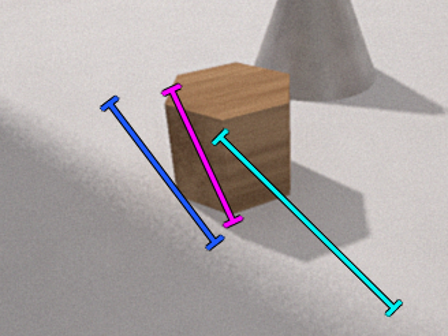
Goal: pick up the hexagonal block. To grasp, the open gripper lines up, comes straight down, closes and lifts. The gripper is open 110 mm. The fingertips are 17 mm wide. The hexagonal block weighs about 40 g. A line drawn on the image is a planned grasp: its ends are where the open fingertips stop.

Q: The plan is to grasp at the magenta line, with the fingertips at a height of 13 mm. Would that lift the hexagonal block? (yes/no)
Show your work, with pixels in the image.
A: Open fingertips: (171, 89) and (233, 221)
Way in: clear.
The fingers overlap it by 26 mm from their tips.
Width at the pads: 44 mm
Once gripped, the pads press on it head-on.
Weight: about 40 g
Center of mass: (233, 134), 14 mm horizontally from the middle of where it's gripped
The pads can hold that.
Answer: yes
